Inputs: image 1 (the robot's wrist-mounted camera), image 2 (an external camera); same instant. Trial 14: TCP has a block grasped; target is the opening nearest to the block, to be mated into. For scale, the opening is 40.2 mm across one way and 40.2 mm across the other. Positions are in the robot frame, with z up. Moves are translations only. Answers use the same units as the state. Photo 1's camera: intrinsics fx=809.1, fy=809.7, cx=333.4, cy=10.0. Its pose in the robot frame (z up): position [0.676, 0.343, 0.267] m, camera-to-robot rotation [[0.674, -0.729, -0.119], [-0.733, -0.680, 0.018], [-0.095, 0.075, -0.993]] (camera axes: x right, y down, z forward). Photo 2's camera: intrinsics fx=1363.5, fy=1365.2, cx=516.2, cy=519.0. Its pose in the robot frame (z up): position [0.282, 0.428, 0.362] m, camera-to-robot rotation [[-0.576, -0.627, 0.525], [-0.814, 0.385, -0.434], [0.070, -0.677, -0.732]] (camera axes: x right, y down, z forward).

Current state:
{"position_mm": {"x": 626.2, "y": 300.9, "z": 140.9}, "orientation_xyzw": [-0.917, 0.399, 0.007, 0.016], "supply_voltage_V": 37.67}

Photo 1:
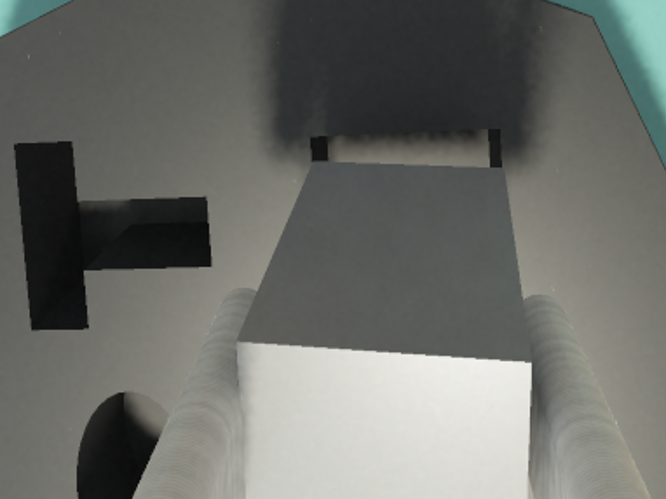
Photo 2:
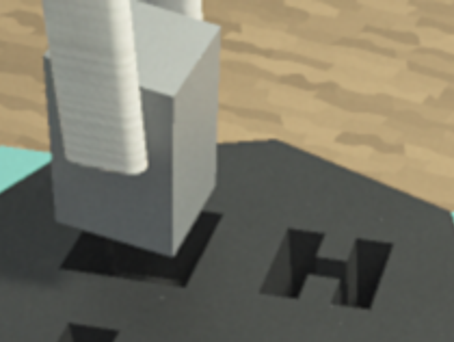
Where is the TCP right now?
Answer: {"x": 626.2, "y": 300.9, "z": 140.9}
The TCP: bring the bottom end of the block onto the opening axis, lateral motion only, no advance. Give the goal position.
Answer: {"x": 626.6, "y": 300.8, "z": 140.9}
